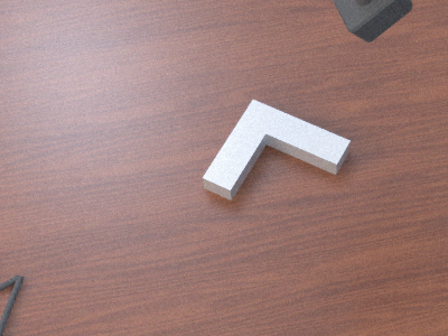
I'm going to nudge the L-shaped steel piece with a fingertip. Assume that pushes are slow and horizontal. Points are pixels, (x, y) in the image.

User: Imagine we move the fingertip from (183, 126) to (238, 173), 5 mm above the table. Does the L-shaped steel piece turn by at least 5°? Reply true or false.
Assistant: true
